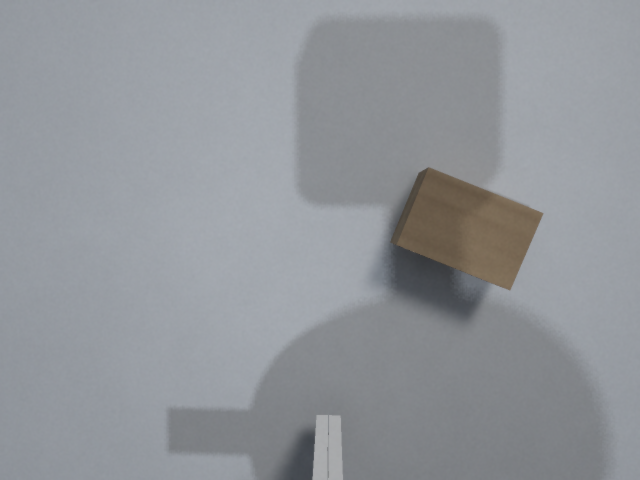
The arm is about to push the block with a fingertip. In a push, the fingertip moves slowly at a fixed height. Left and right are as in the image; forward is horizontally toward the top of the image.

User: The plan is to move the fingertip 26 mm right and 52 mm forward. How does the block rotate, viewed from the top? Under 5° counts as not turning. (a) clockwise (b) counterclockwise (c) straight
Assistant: a
